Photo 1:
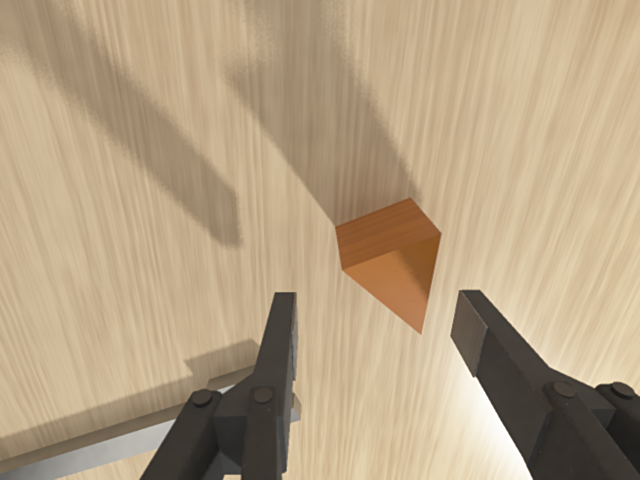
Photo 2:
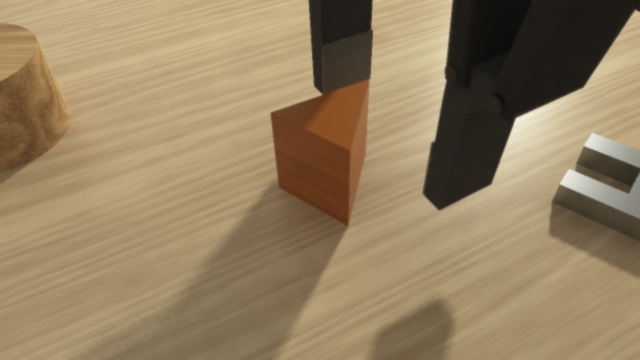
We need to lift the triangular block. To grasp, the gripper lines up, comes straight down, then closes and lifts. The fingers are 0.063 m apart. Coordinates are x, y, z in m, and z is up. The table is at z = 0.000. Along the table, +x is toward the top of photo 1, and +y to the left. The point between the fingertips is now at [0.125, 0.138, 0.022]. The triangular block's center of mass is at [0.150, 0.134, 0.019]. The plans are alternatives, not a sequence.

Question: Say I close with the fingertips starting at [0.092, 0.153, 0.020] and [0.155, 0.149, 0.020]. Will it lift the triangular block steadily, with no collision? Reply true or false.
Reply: false

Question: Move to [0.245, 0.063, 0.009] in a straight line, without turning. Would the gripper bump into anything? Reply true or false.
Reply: true

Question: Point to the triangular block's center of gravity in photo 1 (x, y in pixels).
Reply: [390, 256]

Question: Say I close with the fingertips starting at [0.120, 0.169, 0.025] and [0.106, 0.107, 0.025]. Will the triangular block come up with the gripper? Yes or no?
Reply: No

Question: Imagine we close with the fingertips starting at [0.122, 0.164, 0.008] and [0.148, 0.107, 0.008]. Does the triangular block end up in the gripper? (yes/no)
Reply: yes

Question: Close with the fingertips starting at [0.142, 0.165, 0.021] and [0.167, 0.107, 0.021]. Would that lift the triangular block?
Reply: Yes.

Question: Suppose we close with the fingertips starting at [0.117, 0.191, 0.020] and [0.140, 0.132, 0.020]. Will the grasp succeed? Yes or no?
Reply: No
